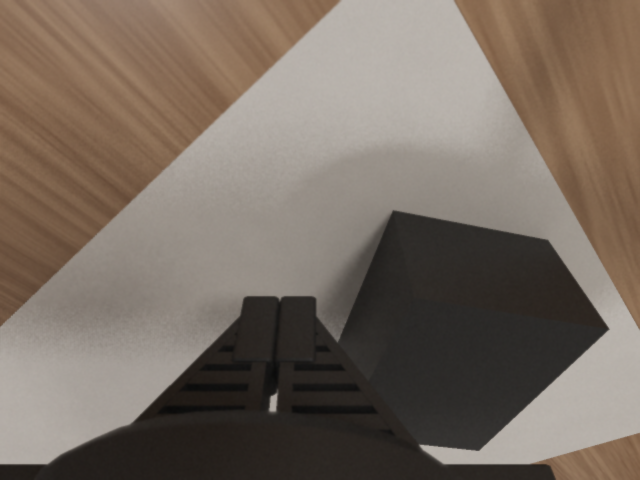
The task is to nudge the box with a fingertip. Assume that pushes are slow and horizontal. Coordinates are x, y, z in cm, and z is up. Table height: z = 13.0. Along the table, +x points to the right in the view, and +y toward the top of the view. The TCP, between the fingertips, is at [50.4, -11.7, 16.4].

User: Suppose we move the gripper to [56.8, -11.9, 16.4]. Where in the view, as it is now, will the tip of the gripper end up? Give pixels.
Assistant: [497, 320]

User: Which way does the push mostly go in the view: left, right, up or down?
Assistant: right

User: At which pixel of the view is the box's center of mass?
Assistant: [439, 341]

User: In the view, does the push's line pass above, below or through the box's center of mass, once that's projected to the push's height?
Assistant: Above it

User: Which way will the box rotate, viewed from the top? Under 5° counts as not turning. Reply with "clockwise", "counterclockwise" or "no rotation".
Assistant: clockwise

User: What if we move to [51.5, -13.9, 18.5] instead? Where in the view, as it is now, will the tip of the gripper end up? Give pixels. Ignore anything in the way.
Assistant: [320, 419]
